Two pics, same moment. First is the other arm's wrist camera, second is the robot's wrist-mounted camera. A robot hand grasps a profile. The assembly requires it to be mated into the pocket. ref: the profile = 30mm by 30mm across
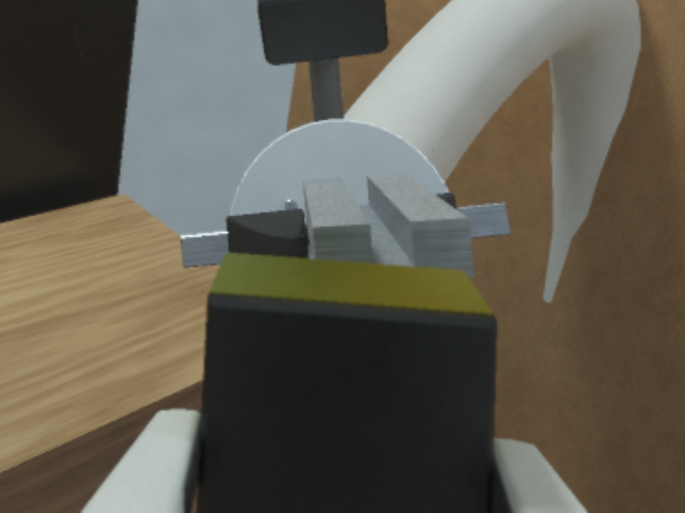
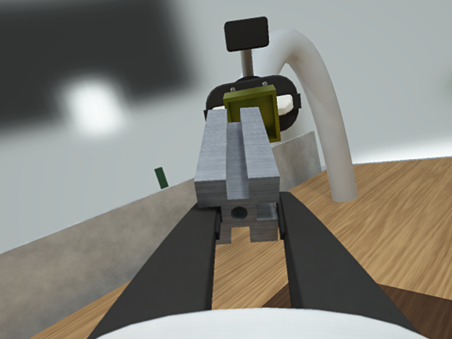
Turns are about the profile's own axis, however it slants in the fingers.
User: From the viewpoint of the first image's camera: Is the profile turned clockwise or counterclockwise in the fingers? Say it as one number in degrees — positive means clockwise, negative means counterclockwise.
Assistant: 3

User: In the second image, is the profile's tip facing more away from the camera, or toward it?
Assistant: away

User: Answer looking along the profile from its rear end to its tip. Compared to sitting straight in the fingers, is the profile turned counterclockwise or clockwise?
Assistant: counterclockwise

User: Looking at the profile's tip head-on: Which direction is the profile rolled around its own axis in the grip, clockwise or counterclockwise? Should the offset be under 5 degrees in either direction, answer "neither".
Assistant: neither
